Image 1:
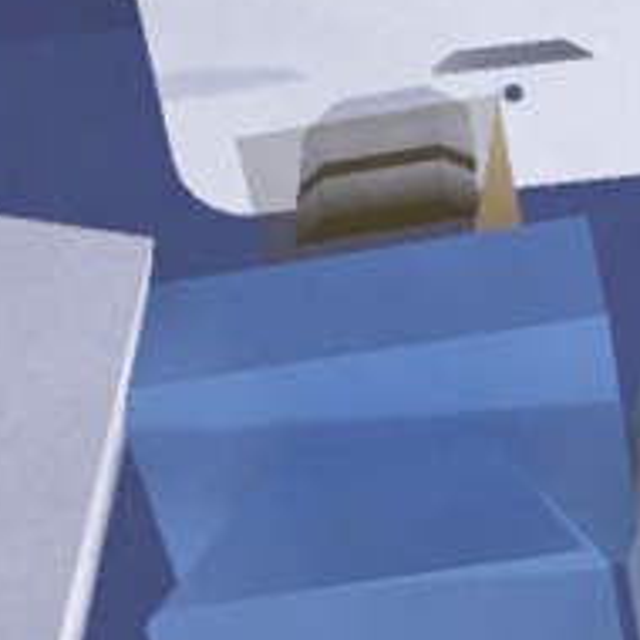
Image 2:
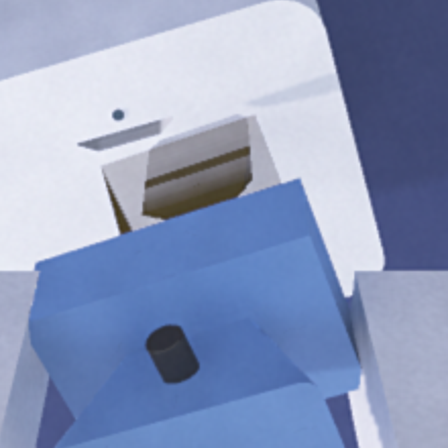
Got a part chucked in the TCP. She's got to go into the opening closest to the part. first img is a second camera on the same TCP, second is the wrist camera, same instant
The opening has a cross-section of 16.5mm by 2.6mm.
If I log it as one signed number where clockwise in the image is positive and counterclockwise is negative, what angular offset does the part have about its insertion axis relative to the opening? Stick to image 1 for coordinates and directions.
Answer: -4°
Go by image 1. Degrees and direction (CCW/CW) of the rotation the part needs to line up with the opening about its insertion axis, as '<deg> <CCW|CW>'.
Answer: 4 CW
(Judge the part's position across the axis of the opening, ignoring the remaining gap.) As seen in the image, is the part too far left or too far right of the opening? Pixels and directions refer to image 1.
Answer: Too far left
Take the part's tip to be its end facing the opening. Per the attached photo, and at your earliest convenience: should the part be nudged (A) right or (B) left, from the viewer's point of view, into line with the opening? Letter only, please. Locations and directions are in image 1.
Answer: A
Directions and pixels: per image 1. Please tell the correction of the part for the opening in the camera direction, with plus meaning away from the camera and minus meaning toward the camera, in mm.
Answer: -1 mm
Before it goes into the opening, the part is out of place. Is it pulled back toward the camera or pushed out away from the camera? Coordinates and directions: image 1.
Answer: Pushed out
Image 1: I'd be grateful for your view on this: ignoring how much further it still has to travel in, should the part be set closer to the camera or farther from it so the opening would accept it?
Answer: closer
